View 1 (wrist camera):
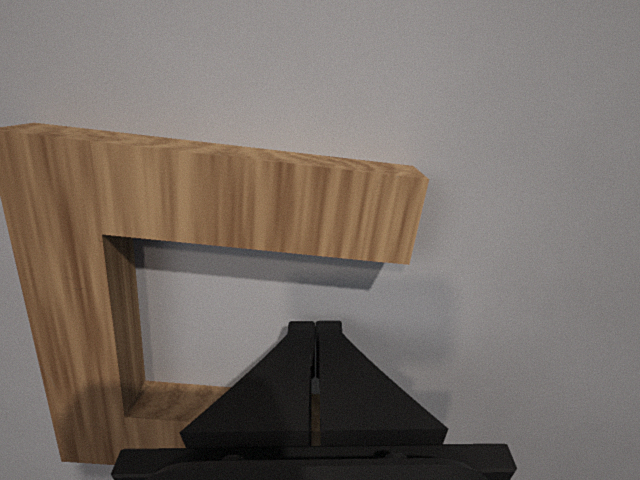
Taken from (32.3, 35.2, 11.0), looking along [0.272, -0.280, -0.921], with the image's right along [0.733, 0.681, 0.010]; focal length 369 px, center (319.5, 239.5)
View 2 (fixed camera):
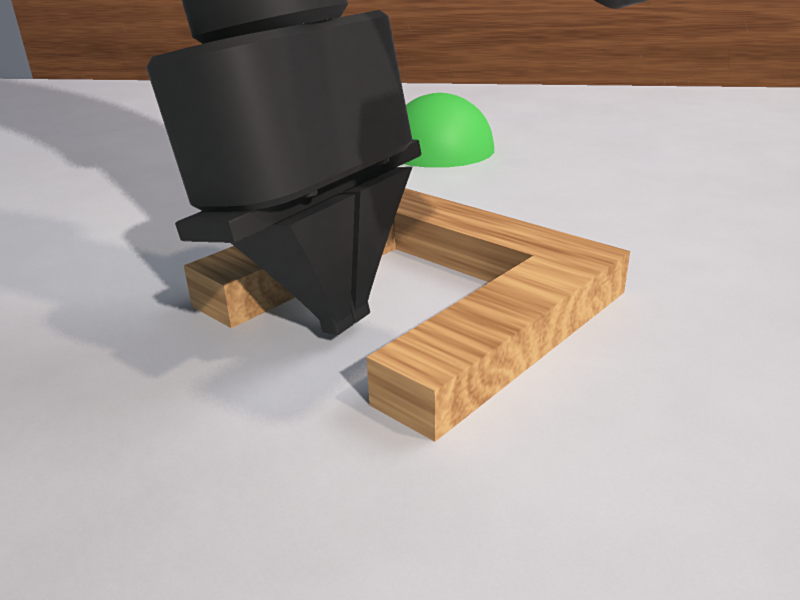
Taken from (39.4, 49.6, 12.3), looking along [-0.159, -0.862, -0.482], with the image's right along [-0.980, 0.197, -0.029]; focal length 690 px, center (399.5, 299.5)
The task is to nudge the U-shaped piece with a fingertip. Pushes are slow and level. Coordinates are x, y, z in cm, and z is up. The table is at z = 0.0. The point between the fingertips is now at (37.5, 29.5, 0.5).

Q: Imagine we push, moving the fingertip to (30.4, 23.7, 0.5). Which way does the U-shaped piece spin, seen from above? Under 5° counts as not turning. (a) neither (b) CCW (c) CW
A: a

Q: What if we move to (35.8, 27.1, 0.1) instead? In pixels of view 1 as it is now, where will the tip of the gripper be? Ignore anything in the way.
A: (235, 333)
